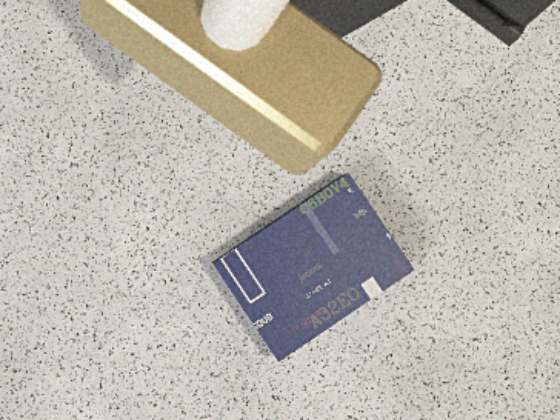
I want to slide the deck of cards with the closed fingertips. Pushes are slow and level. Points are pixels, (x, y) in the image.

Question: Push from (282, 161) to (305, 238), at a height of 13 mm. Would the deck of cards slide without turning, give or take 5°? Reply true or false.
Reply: true
